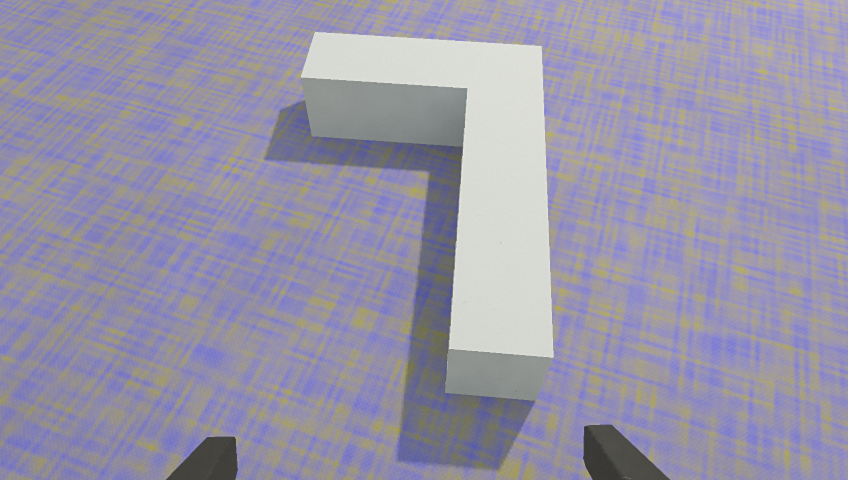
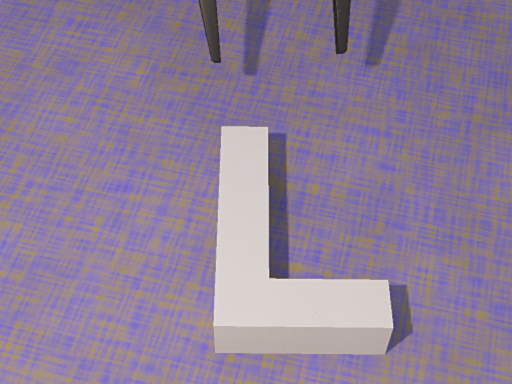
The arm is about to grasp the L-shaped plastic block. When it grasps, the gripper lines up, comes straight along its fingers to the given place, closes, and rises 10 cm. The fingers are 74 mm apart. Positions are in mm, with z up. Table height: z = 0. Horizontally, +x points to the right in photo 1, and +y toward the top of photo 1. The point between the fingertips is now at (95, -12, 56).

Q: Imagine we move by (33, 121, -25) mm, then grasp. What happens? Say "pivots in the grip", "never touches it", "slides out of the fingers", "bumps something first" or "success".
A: success

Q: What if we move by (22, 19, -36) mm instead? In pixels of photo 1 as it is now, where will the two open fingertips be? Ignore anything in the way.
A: (357, 426) and (621, 417)

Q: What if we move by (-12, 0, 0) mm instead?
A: (181, 454) and (529, 442)

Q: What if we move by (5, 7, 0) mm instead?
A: (267, 420) and (603, 409)

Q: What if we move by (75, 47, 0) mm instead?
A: (562, 271) and (845, 264)

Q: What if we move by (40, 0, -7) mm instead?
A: (426, 463) and (756, 453)
